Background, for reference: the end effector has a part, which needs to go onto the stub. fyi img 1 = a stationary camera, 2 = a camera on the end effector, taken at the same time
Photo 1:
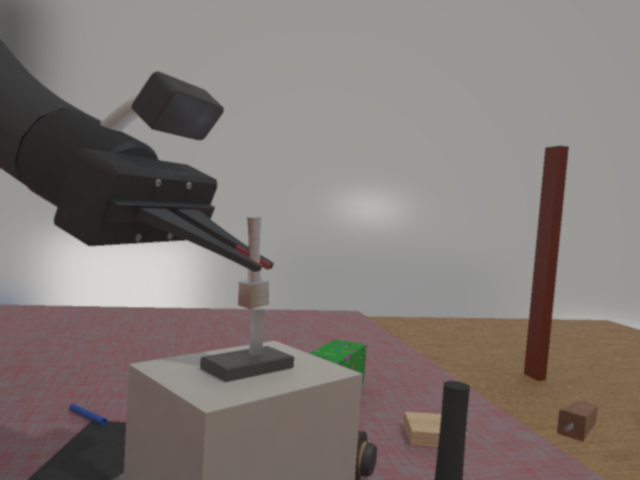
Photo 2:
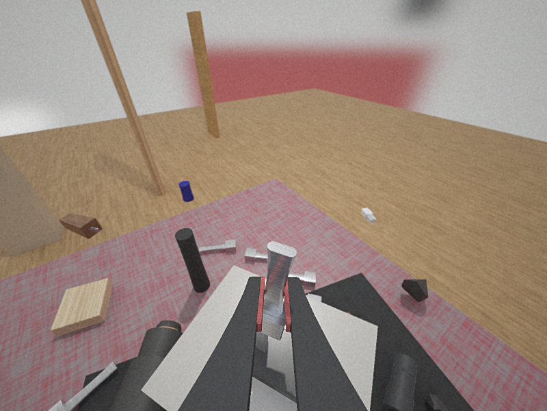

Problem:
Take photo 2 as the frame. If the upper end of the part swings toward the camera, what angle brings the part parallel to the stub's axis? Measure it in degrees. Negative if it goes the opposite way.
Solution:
-1

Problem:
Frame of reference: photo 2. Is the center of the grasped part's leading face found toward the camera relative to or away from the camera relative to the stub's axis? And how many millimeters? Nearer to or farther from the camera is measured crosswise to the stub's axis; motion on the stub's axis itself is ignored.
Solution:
Toward, 1.3 mm

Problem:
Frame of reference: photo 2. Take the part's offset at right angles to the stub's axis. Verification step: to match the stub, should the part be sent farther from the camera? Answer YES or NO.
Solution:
YES

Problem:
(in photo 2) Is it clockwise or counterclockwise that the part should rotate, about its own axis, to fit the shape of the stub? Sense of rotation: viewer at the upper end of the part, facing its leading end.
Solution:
Clockwise

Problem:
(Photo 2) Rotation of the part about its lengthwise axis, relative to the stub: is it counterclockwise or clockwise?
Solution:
Counterclockwise

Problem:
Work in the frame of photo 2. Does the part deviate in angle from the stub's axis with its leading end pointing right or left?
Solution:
Left

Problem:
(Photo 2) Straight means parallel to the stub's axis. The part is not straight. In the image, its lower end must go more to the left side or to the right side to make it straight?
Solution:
right

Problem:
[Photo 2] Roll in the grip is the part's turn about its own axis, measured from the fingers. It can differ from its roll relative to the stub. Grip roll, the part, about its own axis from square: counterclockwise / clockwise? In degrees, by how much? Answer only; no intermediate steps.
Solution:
Clockwise, 19 deg
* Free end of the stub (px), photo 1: (258, 309)
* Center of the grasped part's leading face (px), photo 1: (253, 305)
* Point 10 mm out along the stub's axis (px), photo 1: (259, 294)
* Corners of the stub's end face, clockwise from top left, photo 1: (251, 309), (261, 308), (265, 309), (255, 310)
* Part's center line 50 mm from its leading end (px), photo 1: (254, 230)
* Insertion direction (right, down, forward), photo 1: [-0.07, 1.00, 0.07]
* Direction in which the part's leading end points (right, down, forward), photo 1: [-0.03, 0.99, 0.15]
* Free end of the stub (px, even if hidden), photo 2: (259, 323)
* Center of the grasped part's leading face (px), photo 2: (269, 322)
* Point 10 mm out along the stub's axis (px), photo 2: (258, 314)
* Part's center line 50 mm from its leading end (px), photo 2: (279, 263)
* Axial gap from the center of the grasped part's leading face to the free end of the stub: 3.4 mm
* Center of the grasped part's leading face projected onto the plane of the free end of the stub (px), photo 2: (269, 325)
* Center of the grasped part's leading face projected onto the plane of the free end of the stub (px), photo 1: (253, 310)

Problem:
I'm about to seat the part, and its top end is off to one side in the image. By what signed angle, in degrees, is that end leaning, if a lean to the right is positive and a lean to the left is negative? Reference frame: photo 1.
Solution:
-3°

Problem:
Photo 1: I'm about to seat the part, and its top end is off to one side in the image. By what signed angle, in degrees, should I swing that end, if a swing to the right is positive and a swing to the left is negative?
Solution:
3°
